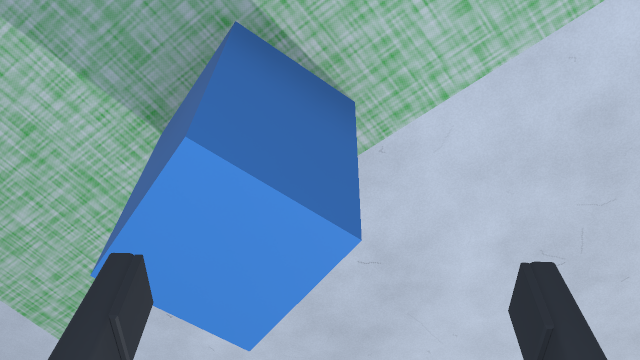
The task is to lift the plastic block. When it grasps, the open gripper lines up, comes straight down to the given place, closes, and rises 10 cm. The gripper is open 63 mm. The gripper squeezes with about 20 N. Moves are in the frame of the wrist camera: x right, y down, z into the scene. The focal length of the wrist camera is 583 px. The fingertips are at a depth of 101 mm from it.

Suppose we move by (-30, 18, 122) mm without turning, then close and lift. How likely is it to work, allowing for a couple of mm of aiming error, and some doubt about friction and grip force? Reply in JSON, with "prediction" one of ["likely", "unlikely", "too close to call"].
{"prediction": "unlikely"}
